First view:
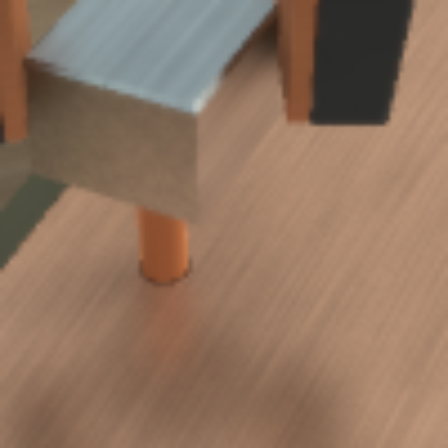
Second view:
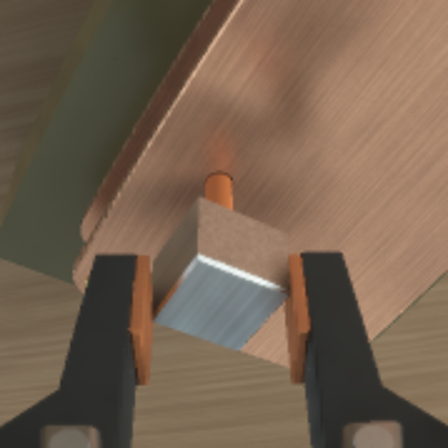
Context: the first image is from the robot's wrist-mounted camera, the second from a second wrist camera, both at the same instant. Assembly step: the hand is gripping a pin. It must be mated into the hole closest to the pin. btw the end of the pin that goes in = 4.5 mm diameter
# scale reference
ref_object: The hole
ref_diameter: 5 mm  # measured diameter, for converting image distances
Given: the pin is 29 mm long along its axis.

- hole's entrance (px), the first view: [164, 265]
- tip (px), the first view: [164, 264]
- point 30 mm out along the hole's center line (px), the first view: [153, 12]
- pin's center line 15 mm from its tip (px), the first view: [158, 149]
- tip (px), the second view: [218, 183]
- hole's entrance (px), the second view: [219, 183]
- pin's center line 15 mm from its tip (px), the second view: [219, 244]
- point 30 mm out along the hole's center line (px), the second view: [220, 314]
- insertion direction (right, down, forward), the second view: [-0.04, -0.74, 0.67]
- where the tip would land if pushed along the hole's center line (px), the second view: [218, 183]
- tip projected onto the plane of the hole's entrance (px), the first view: [164, 265]
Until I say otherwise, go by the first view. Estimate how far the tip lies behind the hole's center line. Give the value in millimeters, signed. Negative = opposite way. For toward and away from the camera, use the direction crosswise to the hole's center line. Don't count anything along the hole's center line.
0.0
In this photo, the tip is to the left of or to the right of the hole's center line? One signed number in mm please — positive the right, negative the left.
-0.1
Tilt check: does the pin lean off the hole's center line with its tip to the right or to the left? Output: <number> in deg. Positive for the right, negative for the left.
0
